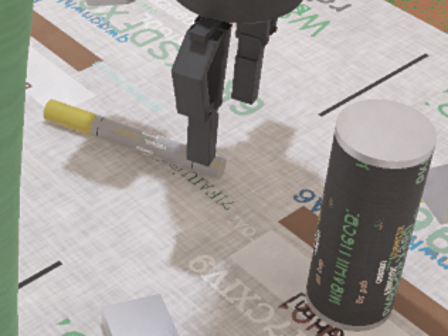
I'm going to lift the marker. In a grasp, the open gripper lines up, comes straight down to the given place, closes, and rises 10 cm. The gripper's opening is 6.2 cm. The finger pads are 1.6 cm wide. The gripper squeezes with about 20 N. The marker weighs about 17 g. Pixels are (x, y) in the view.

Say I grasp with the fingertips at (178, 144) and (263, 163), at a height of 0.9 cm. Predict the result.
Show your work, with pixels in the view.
Way in: a finger hits the marker at (171, 143).
Answer: A finger hits the marker on the way in.
